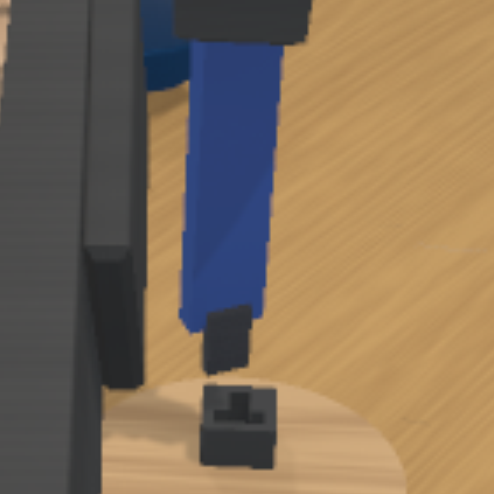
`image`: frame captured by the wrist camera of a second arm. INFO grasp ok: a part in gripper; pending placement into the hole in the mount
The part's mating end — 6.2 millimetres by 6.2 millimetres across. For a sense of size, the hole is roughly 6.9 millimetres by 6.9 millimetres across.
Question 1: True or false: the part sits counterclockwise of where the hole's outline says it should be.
True.

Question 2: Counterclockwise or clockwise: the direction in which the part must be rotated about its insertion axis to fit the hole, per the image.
clockwise

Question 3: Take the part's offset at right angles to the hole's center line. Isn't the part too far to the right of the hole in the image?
No

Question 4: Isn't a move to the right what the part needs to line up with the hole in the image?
Yes

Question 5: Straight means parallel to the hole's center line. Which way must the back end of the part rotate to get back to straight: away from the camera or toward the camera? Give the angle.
Away from the camera, 4°

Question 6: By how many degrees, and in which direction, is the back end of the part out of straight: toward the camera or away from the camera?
4°, toward the camera
